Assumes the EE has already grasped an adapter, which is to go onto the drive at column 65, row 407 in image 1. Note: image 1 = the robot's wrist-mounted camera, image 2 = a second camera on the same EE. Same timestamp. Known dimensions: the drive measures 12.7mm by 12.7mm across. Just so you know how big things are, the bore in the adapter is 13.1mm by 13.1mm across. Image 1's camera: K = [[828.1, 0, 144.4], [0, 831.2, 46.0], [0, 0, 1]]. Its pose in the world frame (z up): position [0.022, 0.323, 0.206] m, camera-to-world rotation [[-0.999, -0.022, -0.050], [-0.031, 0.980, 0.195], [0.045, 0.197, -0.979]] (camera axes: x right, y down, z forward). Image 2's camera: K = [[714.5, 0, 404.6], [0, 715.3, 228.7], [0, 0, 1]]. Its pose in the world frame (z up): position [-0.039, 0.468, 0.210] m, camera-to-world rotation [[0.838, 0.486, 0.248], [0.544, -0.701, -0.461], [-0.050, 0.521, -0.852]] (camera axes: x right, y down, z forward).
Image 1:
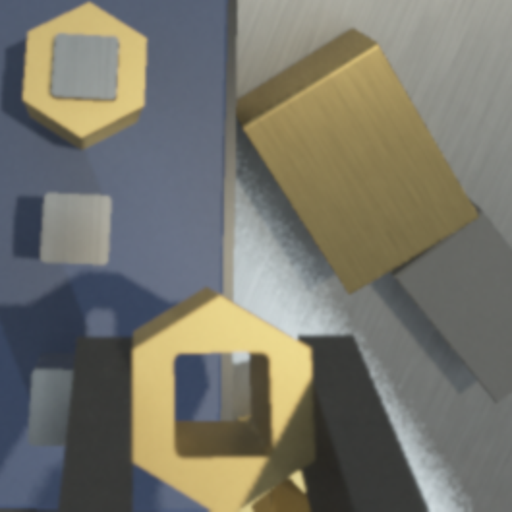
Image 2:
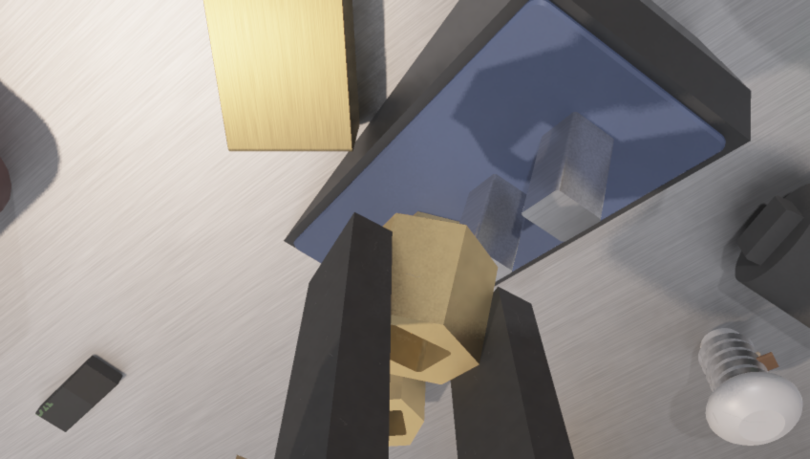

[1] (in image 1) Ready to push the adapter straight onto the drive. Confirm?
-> No. Tilt the adapter's tail end 3° right, pivoting on its leading end. Turn it 3° clockwise, as seen from its tail end. Shift the adapter 23 mm left and 8 mm down in the image. Then guide it straight on.
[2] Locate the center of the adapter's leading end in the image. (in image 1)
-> (208, 376)
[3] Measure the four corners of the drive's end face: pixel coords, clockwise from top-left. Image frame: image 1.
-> (32, 368), (102, 371), (99, 447), (27, 445)
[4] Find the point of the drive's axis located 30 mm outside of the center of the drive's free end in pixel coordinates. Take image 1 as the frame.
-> (60, 446)
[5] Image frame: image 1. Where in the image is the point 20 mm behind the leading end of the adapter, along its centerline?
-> (221, 401)
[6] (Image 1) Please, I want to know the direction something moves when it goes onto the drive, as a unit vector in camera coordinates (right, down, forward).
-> [-0.07, 0.24, 0.97]
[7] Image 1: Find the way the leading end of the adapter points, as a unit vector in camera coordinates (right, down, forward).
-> [-0.01, 0.22, 0.98]
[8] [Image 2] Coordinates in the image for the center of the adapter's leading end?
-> (431, 253)
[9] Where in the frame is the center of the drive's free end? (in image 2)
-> (560, 217)
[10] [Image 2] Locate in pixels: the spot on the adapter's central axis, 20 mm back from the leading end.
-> (408, 339)
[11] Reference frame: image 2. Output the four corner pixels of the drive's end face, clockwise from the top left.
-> (520, 214), (557, 189), (602, 220), (563, 242)
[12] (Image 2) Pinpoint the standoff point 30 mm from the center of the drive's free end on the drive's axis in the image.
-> (535, 332)
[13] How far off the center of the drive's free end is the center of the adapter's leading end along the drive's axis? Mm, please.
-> 21 mm
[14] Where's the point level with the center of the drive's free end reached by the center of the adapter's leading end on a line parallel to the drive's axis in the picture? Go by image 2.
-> (456, 180)
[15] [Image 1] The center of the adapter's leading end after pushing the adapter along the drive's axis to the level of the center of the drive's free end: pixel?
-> (192, 359)
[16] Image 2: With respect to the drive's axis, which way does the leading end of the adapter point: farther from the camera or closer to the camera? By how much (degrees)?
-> closer, 1°
